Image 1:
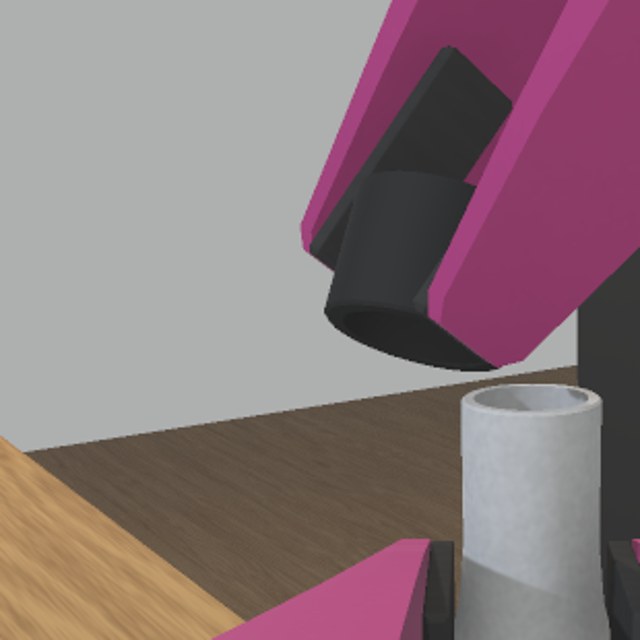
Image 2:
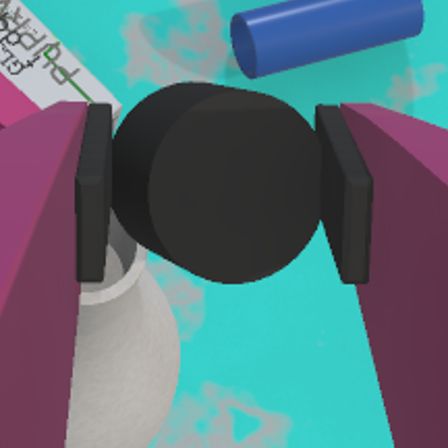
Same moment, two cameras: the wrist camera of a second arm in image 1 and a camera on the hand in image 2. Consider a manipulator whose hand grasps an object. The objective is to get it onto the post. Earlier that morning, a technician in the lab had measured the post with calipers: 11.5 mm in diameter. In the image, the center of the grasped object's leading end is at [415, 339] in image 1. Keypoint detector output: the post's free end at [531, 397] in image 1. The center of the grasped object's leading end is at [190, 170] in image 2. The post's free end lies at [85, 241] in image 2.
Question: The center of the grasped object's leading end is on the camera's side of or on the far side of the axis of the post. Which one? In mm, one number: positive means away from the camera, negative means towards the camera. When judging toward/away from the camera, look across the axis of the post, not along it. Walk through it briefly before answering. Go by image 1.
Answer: Image 1: leading end at [415, 339], post at [531, 397]
Image 2: leading end at [190, 170], post at [85, 241]
Let g be the gap along the axis, d the offset away from image 1's camera, and s the offset to the right in image 1
s ≈ -9.5 mm
In image 1 it looks 4.9 mm out along the axis: 0.98 g + 0.22 d + 0.01 s = 4.9
In image 2 it looks 7.5 mm across the axis (right is positive): 0.95 d - 0.3 s = 7.5
Solving: g = 4.0 mm, d = 4.9 mm
=> 4.9
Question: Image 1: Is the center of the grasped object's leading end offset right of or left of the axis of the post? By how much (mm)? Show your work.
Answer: Leading end at [415, 339], post at [531, 397]
Gap along the axis ≈ 4.0 mm
Pushed straight on, it lands at [417, 386]
Its miss has a component of 113.9 px left
Scale that way ≈ 11.96 px/mm
Offset = 113.9 / 11.96 = 9.5 mm
=> Left, 9.5 mm
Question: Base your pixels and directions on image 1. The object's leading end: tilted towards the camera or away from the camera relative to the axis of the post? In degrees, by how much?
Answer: Towards, 26°
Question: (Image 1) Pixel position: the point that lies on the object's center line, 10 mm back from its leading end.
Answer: [445, 229]
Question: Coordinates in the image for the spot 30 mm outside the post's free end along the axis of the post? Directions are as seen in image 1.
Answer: [531, 4]
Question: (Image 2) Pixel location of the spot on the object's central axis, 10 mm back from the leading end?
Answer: [233, 185]
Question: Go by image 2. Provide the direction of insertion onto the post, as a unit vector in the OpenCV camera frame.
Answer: [-0.13, 0.36, 0.92]
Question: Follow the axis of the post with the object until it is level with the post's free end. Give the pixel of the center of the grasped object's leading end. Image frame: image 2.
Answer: [183, 185]
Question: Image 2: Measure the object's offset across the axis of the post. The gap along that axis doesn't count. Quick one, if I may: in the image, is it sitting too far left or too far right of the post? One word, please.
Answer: right
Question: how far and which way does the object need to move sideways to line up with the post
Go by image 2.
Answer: 6.8 mm left
